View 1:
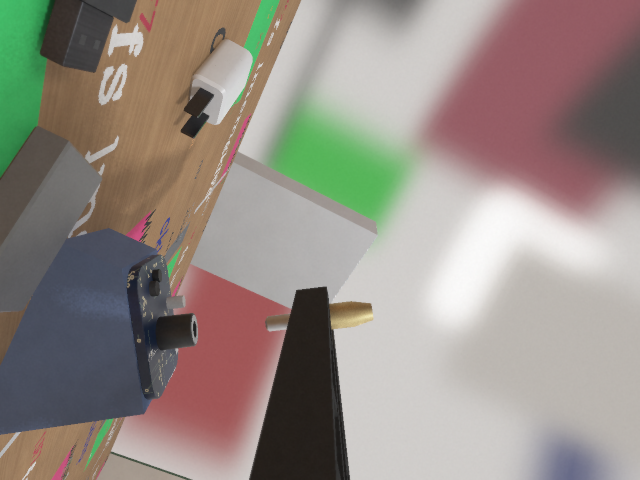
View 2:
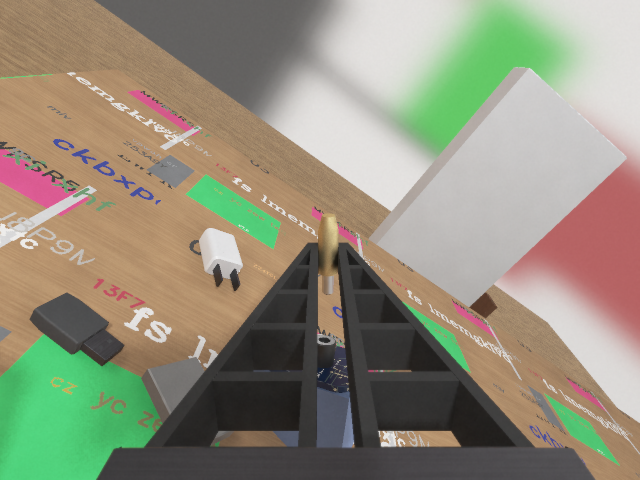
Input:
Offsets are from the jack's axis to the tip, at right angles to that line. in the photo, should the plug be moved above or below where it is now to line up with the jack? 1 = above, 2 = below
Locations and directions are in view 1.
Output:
1
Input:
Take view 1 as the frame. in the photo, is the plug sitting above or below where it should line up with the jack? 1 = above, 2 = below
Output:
2
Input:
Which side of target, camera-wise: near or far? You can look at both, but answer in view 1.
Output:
Near.
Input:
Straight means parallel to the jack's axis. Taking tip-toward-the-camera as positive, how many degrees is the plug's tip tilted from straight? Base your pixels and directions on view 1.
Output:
-10 degrees
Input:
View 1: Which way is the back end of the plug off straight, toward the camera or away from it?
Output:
Toward the camera, by 10°.
